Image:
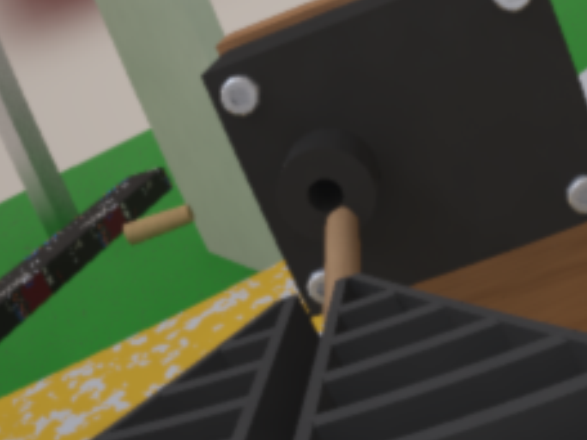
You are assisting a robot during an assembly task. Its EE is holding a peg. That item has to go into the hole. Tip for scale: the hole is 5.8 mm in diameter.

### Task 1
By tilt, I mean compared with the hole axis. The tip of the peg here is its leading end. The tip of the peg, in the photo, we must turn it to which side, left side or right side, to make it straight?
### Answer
right
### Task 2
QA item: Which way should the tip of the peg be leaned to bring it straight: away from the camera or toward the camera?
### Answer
The tip should be leaned 5.2° away from the camera.
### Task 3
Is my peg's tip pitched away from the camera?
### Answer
No.
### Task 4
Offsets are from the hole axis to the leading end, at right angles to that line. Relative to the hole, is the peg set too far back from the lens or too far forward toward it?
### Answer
Too far back from the lens, 1.9 mm.
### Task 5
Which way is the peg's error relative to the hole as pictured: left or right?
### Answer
Right
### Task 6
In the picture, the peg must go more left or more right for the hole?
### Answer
More left
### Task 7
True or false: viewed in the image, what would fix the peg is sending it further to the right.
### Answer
False
